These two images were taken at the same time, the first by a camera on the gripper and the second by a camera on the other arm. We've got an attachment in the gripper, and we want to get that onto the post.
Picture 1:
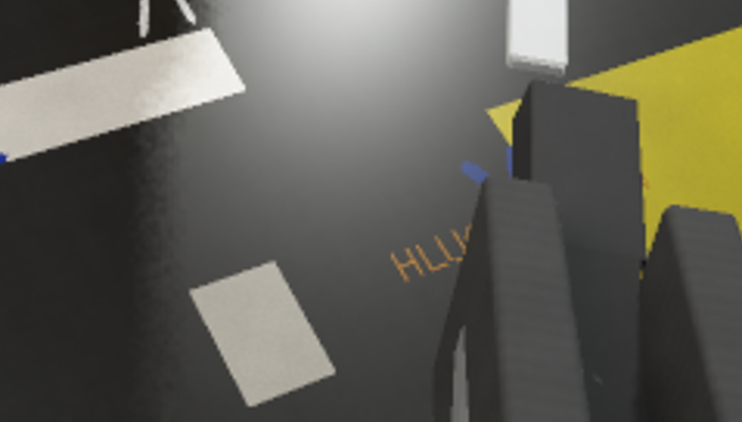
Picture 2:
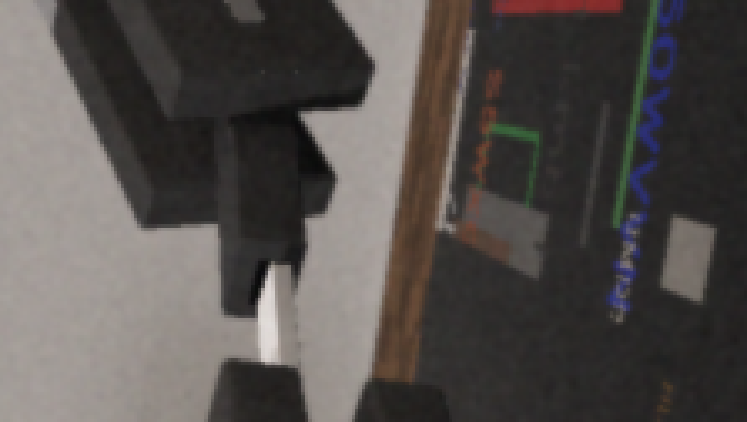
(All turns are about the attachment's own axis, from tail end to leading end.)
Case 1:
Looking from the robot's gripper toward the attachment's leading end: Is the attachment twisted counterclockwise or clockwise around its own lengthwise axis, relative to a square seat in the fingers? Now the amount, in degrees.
3 degrees clockwise
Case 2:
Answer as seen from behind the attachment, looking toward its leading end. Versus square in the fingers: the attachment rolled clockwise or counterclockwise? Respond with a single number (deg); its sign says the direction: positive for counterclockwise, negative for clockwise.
-3
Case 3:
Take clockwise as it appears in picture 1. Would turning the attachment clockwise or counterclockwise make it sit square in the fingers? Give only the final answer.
Counterclockwise
